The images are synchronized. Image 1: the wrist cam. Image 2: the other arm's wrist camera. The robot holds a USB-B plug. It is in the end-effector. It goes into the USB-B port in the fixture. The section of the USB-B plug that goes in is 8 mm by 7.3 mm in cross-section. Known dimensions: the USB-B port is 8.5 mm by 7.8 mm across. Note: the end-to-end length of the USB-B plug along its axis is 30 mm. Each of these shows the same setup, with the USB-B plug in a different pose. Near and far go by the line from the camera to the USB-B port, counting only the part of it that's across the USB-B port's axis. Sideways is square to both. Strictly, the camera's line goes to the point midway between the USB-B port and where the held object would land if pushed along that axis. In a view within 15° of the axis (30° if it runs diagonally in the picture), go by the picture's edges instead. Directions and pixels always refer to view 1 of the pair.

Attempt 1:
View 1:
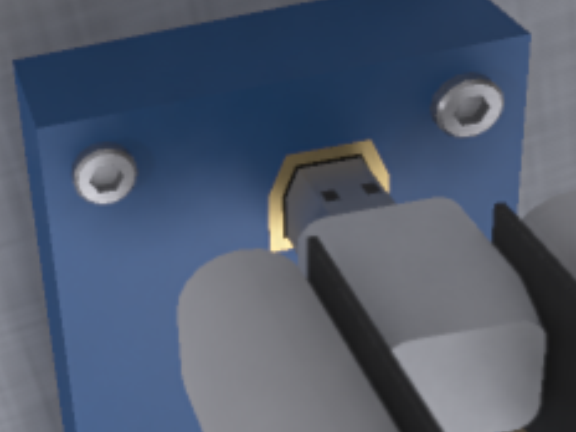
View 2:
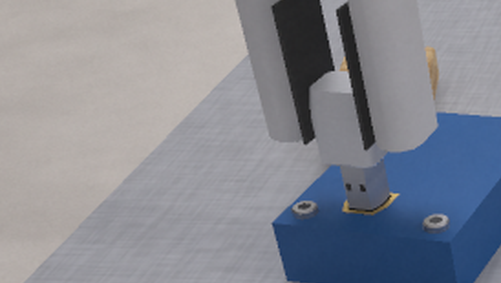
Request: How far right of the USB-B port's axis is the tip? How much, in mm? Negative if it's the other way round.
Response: 0

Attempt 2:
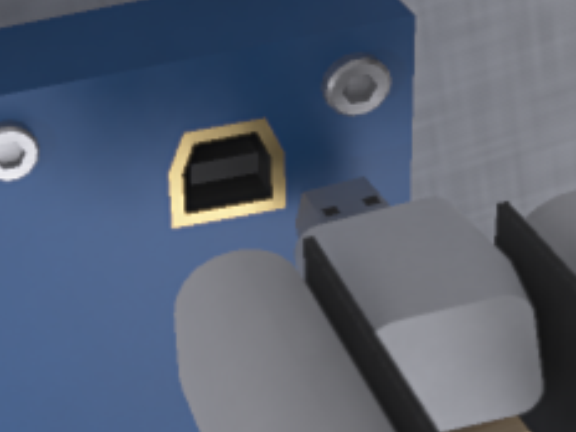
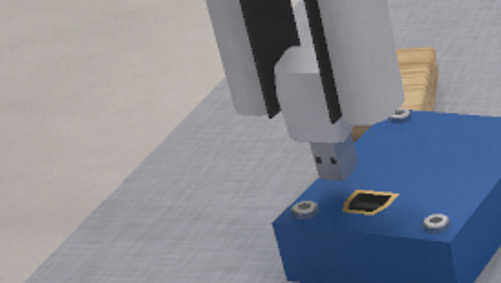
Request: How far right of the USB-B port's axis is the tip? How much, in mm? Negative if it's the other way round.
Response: 6

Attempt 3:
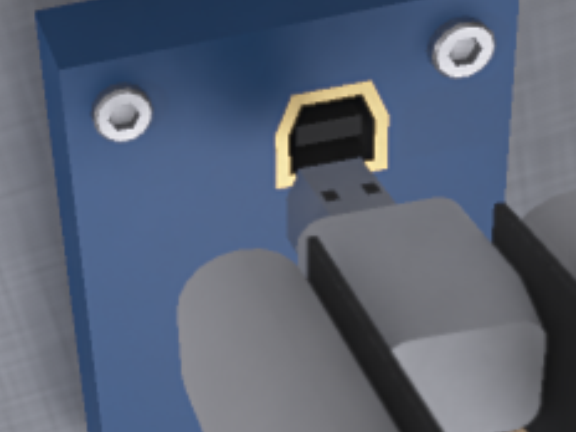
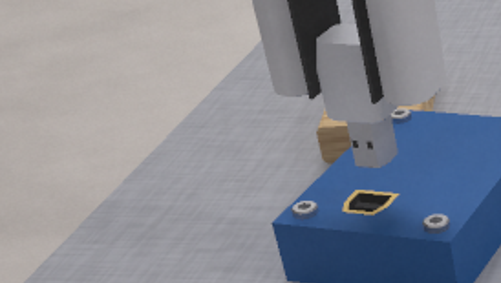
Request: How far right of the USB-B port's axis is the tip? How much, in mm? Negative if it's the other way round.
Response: -4

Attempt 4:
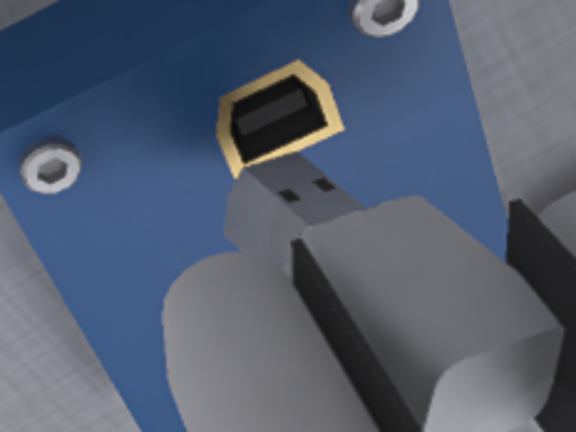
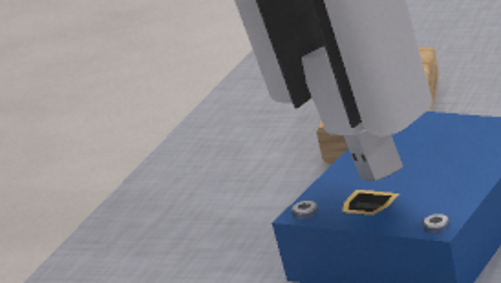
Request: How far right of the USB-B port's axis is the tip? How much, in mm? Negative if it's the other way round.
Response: -4

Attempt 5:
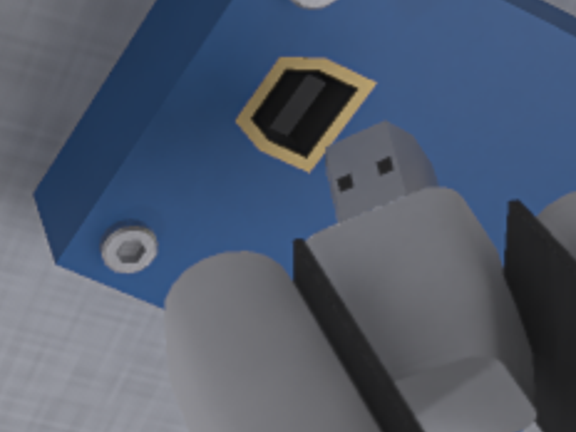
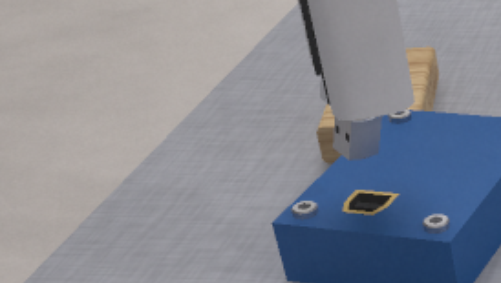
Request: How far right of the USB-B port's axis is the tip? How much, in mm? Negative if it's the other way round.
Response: 2
